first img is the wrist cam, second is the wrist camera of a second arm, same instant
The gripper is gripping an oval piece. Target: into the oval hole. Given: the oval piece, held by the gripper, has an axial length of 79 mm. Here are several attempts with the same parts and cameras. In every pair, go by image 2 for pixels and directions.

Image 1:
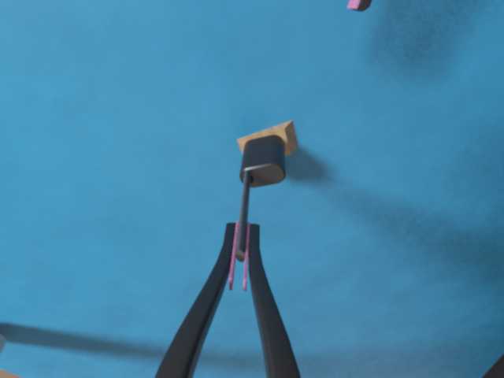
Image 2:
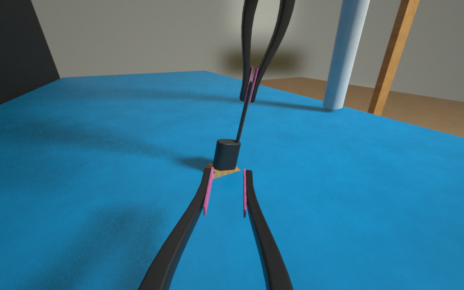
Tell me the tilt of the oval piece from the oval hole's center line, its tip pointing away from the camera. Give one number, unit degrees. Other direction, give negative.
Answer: 11
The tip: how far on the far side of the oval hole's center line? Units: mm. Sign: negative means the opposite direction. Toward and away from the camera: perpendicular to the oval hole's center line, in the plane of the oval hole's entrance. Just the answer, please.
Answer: -5

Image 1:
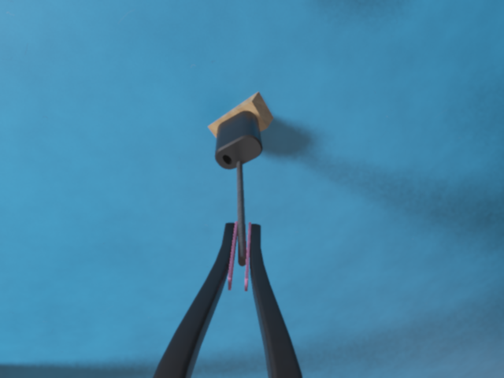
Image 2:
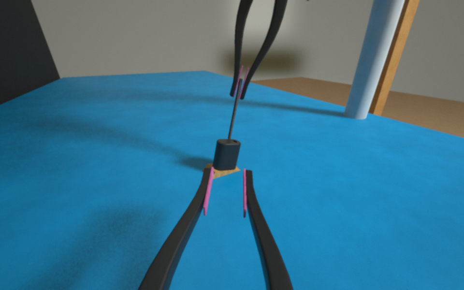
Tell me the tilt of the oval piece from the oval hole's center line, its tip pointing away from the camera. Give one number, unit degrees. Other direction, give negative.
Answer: 0
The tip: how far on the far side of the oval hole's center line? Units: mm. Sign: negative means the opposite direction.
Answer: 4
